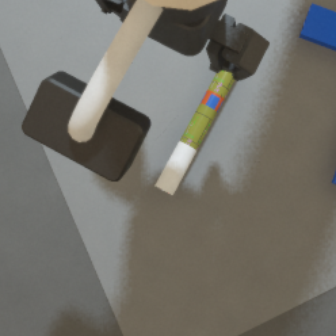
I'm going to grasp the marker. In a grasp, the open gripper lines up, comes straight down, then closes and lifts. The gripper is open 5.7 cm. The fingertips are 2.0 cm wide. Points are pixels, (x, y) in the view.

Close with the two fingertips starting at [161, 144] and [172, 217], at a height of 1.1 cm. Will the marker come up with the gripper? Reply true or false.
false
